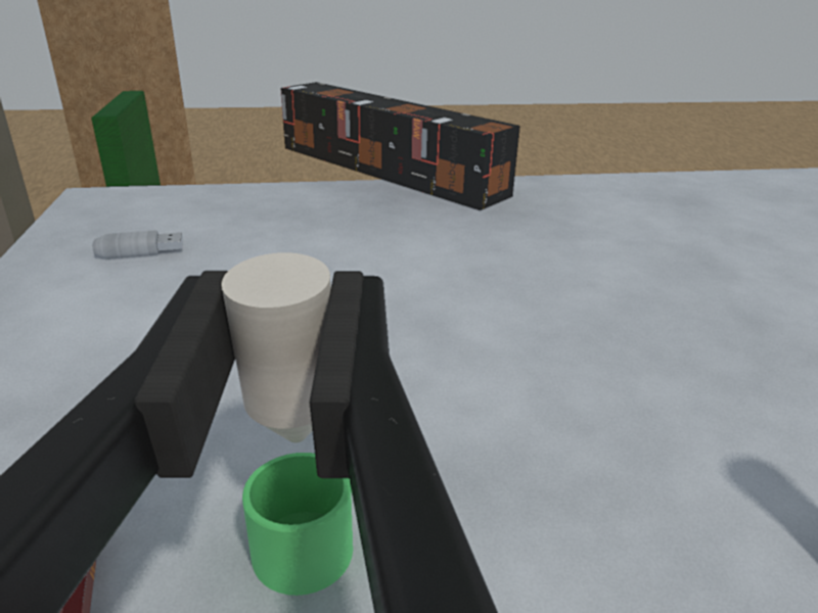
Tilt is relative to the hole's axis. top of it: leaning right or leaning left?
left

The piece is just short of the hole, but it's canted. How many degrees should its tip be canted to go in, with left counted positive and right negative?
+1.8°

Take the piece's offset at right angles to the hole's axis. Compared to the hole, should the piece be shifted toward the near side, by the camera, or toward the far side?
Toward the near side, 6 mm.

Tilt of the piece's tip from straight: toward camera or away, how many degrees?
Away, 3.6°

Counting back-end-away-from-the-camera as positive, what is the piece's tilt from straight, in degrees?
-3.6 degrees

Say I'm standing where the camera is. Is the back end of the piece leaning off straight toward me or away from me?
Toward

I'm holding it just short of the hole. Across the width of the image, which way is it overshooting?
To the right.
